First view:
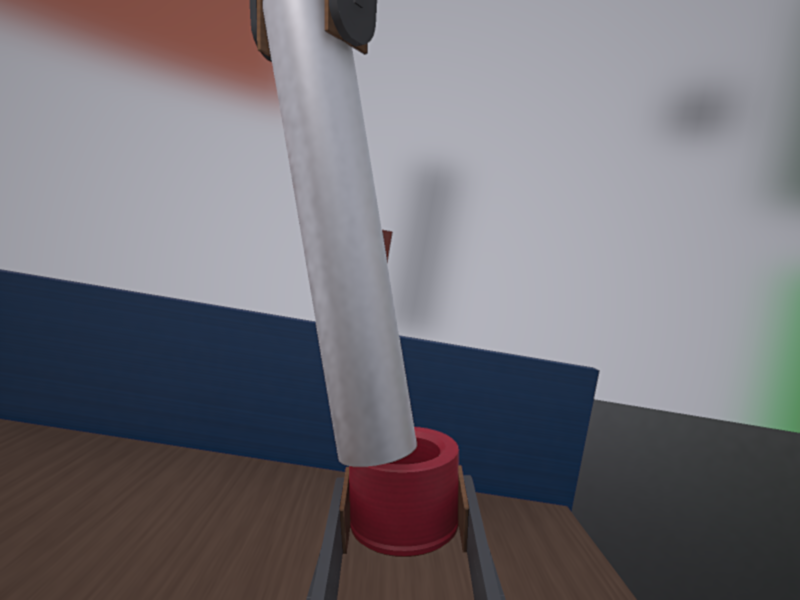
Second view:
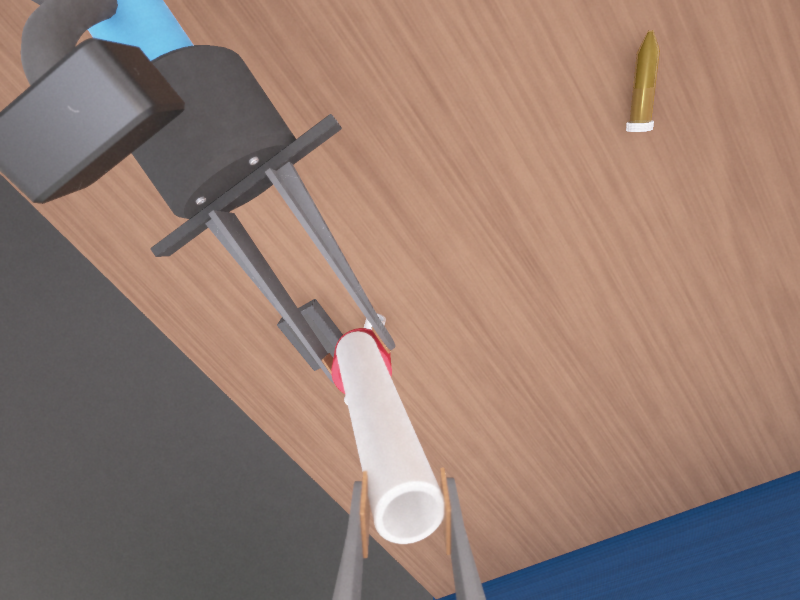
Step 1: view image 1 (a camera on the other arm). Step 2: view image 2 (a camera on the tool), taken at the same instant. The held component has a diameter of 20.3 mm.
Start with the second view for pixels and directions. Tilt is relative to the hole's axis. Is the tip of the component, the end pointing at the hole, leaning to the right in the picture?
No

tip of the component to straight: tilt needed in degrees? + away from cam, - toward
-2°

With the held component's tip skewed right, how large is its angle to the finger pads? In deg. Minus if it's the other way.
-12

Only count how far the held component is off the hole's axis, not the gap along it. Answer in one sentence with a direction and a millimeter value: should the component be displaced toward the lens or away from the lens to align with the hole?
It should be displaced 14.6 mm away from the lens.

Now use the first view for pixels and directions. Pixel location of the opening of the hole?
(403,446)

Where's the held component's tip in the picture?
(377,450)

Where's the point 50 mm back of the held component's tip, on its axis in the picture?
(346,258)

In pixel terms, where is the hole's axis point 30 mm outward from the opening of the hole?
(401,343)

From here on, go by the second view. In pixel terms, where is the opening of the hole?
(361,372)

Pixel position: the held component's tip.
(356,350)

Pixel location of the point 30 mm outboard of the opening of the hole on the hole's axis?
(360,403)

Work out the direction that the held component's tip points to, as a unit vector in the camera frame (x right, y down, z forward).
[-0.21, -0.29, 0.93]

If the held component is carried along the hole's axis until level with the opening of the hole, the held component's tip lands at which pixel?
(357,346)

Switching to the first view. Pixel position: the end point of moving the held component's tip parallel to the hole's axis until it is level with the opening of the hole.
(378,467)

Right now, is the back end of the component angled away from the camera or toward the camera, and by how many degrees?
Away from the camera, 4 degrees

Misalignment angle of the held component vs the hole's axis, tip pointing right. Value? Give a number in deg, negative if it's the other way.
8

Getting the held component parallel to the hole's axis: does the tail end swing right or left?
Right

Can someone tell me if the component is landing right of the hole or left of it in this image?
It's landing left of it.

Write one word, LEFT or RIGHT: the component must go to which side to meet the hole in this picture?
RIGHT
